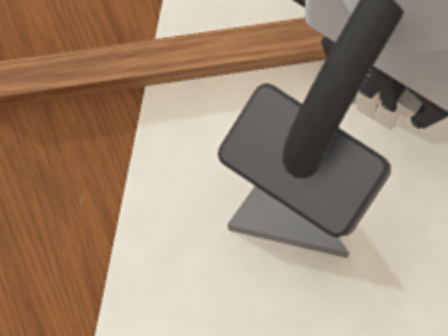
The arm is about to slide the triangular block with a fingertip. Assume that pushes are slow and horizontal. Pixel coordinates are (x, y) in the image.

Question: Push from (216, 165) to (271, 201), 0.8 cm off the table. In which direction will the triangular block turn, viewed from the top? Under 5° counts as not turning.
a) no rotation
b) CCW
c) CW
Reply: a
